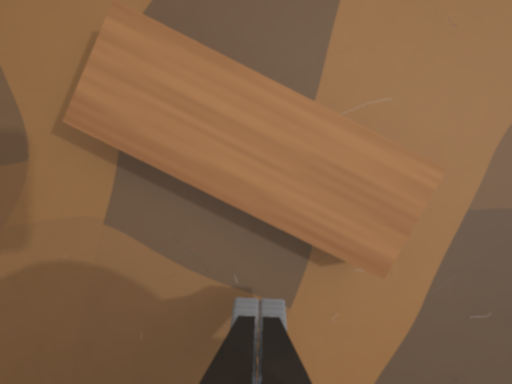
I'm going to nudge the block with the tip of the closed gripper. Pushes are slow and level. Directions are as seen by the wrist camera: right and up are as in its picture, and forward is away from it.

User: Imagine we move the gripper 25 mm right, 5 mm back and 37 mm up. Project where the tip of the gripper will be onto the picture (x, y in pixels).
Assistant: (343, 188)

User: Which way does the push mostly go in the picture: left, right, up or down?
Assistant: up

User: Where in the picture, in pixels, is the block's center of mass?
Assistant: (254, 145)

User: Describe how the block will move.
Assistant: It slides, and turns counterclockwise by about 20° (seen from above).
